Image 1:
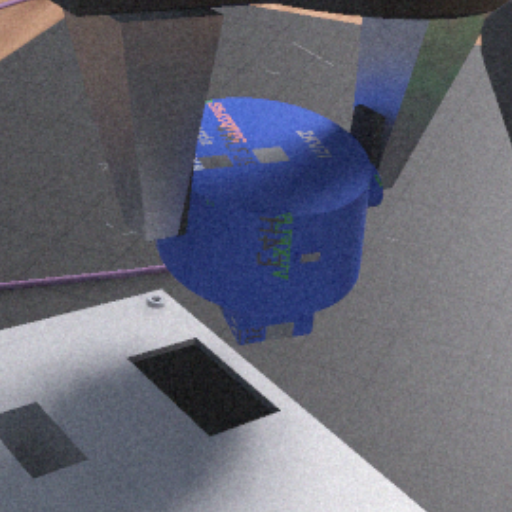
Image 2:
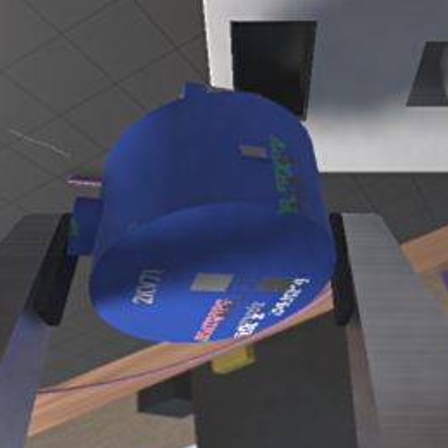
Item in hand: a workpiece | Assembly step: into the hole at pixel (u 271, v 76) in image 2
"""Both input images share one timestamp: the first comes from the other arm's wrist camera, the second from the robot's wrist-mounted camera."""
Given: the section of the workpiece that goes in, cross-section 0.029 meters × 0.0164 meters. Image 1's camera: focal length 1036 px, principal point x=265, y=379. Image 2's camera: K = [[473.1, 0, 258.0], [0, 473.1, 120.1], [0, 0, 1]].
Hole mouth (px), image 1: x=202, y=383
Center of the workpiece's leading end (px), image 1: x=252, y=302
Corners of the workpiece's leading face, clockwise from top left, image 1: x=200, y=273, x=265, y=264, x=308, y=334, x=238, y=345
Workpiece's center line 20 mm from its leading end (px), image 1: x=258, y=223
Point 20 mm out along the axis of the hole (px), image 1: x=213, y=304
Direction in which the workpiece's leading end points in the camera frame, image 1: [-0.07, 0.77, 0.63]
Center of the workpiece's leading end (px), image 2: x=206, y=132
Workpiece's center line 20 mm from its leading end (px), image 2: x=210, y=207
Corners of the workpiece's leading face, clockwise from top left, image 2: x=186, y=81, x=258, y=94, x=223, y=174, x=160, y=167
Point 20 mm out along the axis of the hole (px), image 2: x=273, y=139
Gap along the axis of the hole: 14 mm
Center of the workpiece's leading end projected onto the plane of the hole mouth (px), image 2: x=211, y=89
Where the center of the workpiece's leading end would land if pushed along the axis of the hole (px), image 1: x=244, y=356
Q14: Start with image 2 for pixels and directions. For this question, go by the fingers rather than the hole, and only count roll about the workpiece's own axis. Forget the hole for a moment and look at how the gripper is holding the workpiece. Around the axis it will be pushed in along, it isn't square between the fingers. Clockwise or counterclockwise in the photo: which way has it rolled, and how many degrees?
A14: clockwise, 19 degrees
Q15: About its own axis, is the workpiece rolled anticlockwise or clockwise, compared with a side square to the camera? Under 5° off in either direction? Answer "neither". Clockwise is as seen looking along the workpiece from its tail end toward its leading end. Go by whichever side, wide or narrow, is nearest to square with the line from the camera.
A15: Clockwise
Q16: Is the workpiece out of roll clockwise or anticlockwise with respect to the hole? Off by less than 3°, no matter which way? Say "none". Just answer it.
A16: Clockwise
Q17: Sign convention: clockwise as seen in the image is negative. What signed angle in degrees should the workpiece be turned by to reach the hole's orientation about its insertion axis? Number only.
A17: 19
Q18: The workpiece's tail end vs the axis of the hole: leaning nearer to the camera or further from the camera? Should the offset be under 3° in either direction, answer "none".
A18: none
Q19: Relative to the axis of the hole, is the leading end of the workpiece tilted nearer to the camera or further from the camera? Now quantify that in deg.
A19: Further, 1°
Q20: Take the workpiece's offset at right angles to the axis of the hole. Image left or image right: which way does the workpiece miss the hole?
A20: Image left
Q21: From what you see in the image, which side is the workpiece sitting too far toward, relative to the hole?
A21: The left
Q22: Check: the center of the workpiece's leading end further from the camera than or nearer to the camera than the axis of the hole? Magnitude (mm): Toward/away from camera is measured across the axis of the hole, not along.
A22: Further, 5 mm
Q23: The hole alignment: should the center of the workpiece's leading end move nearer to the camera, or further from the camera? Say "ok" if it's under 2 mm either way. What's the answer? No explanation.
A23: Nearer
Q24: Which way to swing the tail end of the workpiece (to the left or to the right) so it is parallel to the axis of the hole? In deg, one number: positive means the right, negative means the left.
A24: -6
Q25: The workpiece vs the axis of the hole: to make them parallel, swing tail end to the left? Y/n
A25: Yes
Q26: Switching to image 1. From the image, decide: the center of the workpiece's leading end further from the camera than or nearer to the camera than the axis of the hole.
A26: Further
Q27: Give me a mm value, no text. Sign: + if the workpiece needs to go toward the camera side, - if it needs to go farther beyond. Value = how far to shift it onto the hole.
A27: 13
